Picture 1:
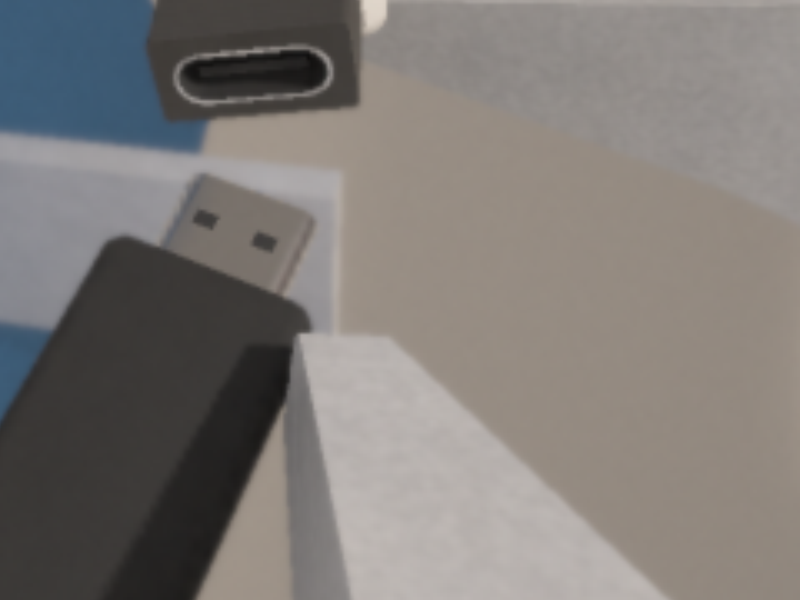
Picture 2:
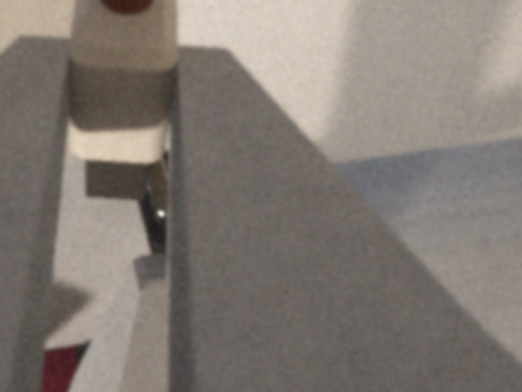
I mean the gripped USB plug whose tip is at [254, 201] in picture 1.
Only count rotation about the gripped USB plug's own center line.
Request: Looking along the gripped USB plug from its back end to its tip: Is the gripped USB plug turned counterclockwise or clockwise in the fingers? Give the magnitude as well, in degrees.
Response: Counterclockwise, 1°
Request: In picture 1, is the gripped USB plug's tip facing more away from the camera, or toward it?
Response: Away
